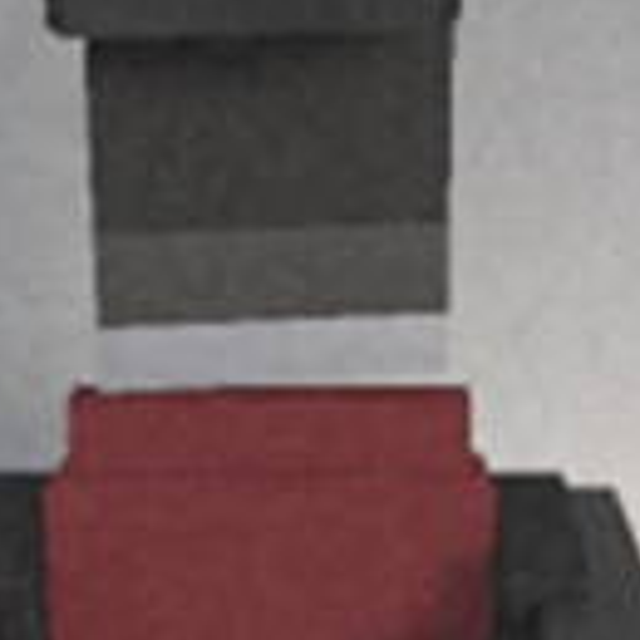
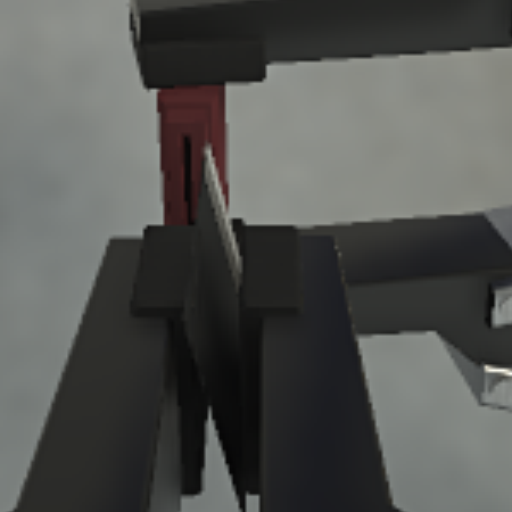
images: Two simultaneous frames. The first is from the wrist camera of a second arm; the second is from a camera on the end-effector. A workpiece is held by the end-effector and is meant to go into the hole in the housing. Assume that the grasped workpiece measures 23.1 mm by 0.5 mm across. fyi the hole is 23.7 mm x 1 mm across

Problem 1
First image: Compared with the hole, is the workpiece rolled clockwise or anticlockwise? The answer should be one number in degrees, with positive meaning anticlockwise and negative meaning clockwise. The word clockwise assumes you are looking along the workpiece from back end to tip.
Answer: 12
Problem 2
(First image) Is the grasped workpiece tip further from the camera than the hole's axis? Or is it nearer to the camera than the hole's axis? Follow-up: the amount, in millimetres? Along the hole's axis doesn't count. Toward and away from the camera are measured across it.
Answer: Nearer, 5.2 mm
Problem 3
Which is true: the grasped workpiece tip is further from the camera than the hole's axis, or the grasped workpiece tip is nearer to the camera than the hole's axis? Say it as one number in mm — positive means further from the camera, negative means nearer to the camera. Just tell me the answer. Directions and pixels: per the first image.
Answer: -5.2
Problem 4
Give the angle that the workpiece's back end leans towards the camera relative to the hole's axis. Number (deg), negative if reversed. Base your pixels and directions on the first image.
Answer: 0
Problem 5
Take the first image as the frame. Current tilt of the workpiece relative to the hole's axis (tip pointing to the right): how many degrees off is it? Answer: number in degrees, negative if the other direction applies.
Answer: 0
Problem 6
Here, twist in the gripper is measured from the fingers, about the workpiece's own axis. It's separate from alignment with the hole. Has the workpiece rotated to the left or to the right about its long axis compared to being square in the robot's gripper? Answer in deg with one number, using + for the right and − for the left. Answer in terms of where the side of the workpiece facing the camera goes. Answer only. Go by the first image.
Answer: 12
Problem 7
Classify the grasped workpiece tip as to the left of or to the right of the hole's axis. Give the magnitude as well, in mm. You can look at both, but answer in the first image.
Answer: Right, 0.4 mm
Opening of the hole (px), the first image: (270, 391)
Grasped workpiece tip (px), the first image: (277, 380)
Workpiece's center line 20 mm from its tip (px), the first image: (273, 66)
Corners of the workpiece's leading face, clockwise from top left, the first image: (107, 389), (438, 371), (440, 372), (107, 390)
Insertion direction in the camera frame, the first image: [0.00, 0.95, 0.31]
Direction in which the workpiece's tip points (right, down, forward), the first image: [0.00, 0.95, 0.31]
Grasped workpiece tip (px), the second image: (228, 223)
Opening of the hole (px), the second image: (189, 221)
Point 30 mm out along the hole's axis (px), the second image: (173, 344)
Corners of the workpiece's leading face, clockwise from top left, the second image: (205, 145), (209, 145), (250, 296), (247, 296)
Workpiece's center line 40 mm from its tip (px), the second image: (216, 404)
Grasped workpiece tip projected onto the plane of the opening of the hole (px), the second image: (229, 216)
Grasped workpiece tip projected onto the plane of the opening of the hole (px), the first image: (277, 411)
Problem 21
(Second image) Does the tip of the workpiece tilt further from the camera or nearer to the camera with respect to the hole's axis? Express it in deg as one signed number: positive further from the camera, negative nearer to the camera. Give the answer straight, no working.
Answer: 0
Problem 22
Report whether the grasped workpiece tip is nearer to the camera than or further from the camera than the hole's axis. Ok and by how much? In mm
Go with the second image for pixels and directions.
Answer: Nearer, 1.3 mm
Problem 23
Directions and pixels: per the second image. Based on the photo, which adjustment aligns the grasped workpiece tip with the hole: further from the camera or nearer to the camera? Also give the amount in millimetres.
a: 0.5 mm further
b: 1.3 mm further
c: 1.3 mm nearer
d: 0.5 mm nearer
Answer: b
